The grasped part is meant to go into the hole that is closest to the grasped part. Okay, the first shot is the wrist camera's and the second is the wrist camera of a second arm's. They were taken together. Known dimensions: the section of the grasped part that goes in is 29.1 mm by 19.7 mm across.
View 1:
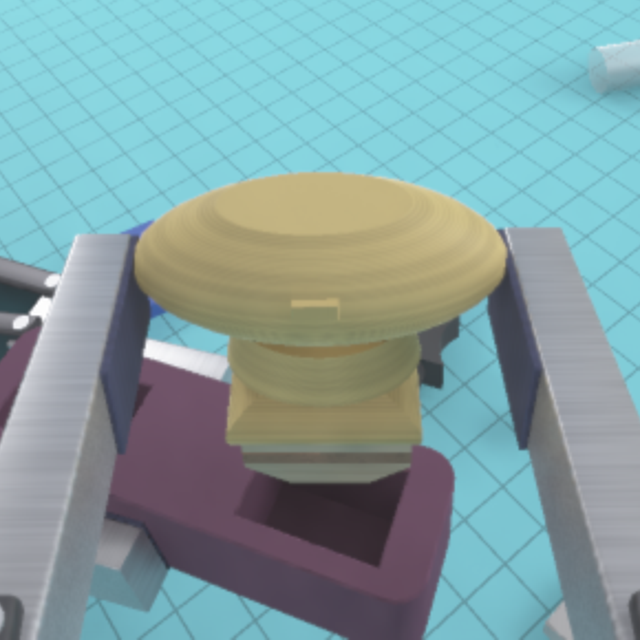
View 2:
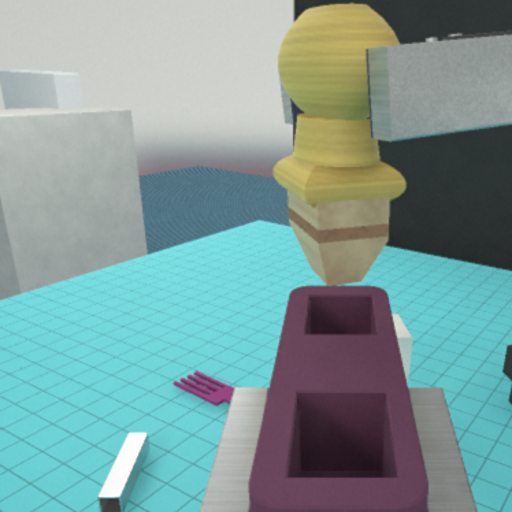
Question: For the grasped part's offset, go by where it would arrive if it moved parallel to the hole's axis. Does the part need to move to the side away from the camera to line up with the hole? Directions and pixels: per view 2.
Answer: No
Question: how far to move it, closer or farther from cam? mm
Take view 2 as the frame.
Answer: closer, 1.4 mm
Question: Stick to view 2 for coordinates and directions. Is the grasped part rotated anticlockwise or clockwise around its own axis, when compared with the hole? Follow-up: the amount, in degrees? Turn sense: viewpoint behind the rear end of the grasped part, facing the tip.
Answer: 20 degrees anticlockwise
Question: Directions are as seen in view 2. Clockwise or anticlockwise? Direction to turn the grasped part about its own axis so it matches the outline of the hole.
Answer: Clockwise
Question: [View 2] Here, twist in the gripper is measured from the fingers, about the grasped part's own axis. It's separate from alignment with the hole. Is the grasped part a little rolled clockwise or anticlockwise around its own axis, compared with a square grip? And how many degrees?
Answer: 2 degrees clockwise
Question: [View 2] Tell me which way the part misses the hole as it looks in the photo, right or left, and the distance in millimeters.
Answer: Left, 1.6 millimeters
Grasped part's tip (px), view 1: [330, 456]
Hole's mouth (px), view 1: [323, 492]
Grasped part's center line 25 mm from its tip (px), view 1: [325, 380]
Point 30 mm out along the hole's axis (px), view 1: [316, 406]
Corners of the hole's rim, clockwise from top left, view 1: [275, 427], [408, 471], [378, 566], [235, 513]
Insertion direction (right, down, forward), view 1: [0.06, 0.78, 0.62]
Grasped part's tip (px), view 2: [335, 275]
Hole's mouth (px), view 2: [341, 313]
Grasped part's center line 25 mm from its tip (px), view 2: [335, 190]
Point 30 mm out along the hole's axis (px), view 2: [341, 215]
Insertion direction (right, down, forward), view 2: [0.00, 0.91, 0.42]
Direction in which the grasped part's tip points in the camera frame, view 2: [0.00, 0.91, 0.42]
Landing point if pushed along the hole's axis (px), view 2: [335, 311]
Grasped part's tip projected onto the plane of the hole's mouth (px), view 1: [332, 487]
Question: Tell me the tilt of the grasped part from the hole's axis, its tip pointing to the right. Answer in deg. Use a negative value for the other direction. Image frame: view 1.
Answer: 0
